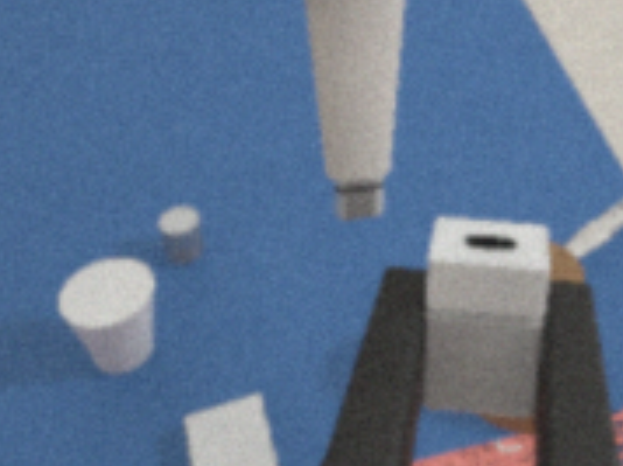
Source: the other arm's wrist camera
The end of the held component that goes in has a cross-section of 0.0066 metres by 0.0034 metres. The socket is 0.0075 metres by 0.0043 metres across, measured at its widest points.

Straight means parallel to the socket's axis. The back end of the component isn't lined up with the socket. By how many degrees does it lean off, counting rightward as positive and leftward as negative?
-2.3°
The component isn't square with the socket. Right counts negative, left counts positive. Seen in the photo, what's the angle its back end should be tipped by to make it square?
-2.3°
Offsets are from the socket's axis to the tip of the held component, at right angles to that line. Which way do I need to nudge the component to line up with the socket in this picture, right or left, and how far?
Right, 18.0 mm
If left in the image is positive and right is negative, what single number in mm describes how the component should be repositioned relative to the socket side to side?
-18.0 mm
